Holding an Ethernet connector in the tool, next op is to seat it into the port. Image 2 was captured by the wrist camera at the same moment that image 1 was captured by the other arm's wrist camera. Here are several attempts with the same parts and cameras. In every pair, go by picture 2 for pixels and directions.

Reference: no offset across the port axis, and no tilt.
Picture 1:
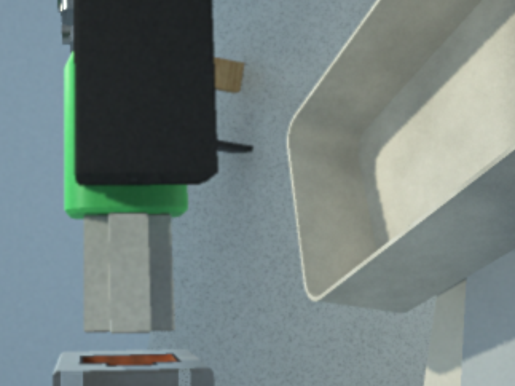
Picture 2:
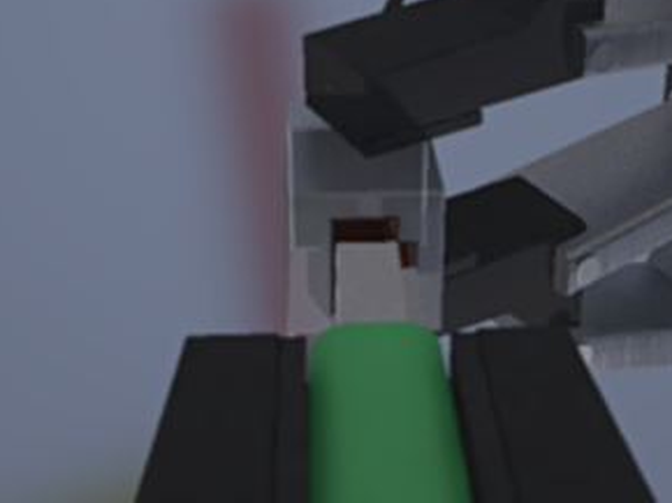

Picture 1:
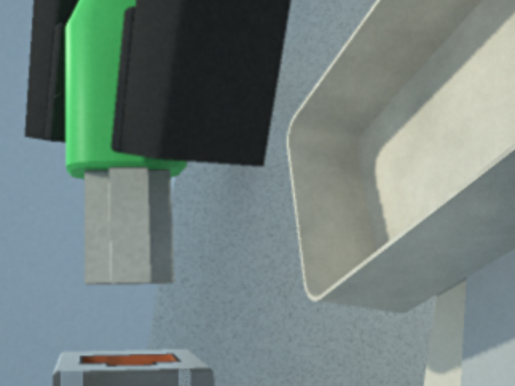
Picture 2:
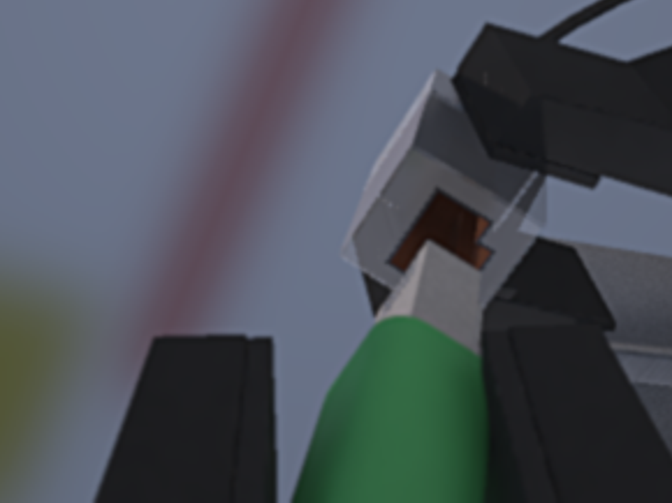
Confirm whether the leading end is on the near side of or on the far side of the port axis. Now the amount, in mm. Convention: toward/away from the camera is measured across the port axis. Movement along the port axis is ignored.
0.1 mm to the near side

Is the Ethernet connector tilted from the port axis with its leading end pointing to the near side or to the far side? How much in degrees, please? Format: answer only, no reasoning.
0°

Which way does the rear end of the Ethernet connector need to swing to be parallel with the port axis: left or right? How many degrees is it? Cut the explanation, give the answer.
0°

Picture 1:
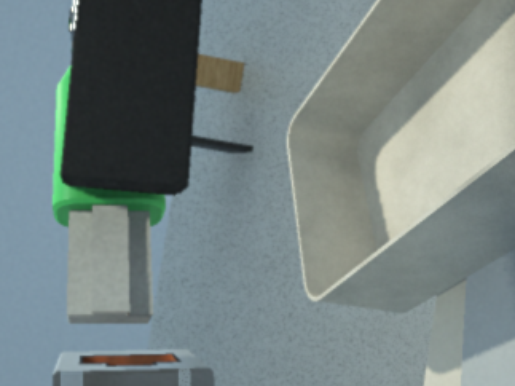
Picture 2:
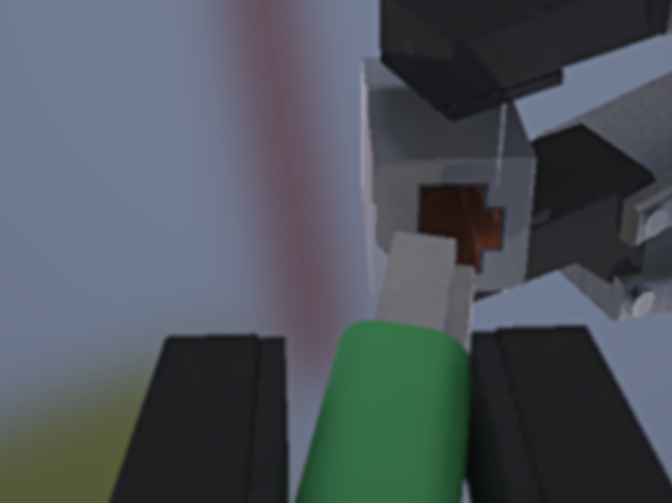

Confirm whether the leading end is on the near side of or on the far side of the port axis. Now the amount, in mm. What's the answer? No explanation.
1.7 mm to the far side

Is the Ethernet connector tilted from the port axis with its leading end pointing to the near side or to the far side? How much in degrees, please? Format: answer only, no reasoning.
3° to the far side

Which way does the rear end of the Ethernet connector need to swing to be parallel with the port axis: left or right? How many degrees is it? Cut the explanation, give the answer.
13° right

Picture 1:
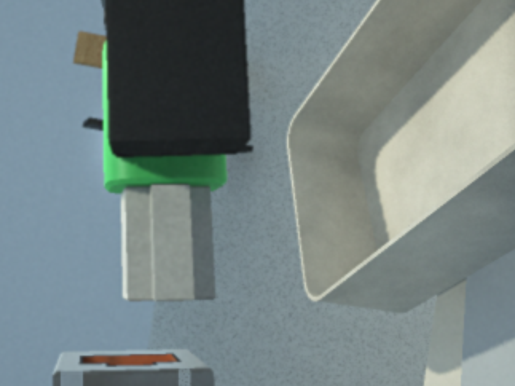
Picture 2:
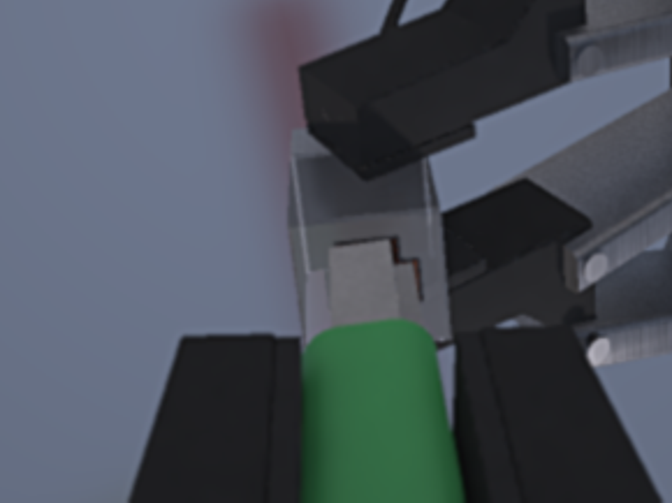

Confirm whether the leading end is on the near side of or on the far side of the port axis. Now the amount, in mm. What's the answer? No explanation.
5.5 mm to the near side

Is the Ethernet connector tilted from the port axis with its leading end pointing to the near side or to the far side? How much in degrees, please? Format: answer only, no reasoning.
0°

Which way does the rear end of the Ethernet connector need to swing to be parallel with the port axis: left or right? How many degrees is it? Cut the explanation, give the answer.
0°
